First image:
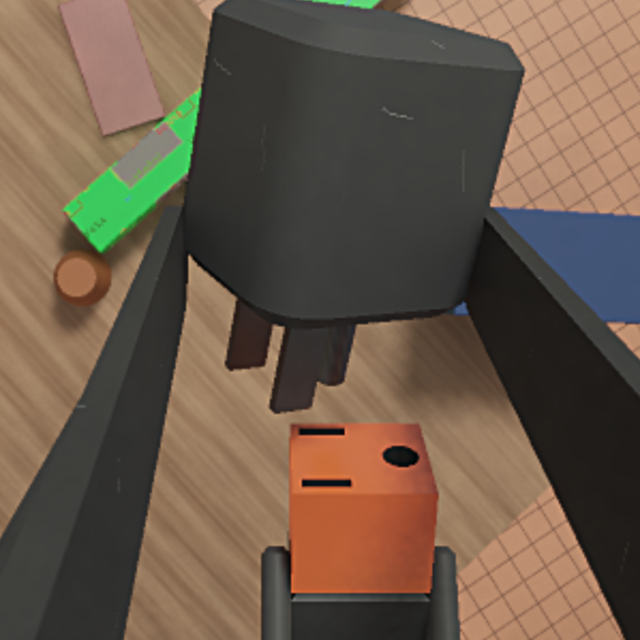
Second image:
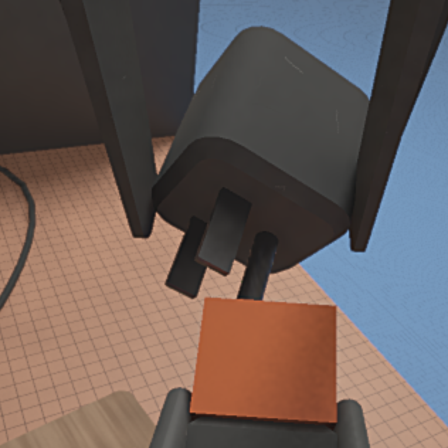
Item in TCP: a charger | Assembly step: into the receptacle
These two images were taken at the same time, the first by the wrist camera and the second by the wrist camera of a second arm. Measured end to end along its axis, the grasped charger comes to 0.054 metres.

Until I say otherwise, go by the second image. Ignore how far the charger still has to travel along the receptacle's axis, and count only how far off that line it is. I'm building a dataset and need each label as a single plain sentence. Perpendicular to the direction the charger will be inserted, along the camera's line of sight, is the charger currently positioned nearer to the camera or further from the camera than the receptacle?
It is positioned further from the camera.

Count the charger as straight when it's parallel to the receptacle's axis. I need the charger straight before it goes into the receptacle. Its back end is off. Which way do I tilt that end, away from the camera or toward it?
Toward the camera.

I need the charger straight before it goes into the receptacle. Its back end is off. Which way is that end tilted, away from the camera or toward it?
Away from the camera.

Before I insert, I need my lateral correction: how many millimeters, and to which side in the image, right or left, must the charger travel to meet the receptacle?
9 mm, right

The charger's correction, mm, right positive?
9 mm

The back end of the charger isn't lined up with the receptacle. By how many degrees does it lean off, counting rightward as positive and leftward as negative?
+10°

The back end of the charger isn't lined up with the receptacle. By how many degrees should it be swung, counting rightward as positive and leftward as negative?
-10°
